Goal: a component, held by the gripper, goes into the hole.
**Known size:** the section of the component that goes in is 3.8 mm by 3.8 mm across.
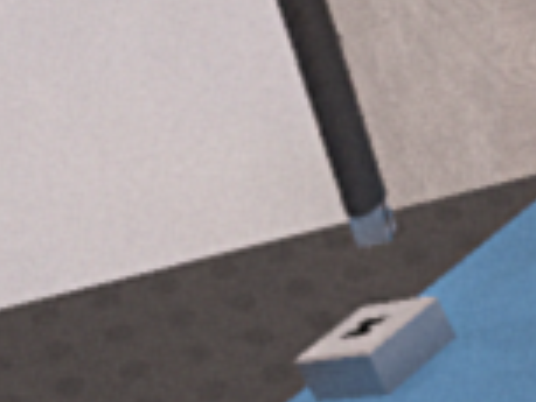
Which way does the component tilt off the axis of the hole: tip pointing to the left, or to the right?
left
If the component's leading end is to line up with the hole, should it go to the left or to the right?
left
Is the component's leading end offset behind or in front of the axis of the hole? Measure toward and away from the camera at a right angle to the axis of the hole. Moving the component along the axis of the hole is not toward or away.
behind
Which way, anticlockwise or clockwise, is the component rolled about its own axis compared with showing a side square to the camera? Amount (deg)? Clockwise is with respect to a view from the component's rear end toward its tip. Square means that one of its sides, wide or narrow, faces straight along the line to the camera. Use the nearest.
Can't tell exactly from this view: somewhere between 35° clockwise and 14° anticlockwise. A closer look or another angle would help.
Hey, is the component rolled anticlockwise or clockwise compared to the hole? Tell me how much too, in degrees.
Hard to tell from this view: somewhere between 8° clockwise and 42° anticlockwise. I'd look again from closer, or from another side.
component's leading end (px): [377, 237]
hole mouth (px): [364, 327]
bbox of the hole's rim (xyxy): [342, 316, 386, 338]
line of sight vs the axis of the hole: 74°
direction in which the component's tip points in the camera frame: [0.30, 0.85, 0.45]
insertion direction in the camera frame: [0.44, 0.86, 0.27]
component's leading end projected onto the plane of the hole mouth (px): [405, 296]
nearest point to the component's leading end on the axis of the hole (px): [334, 268]
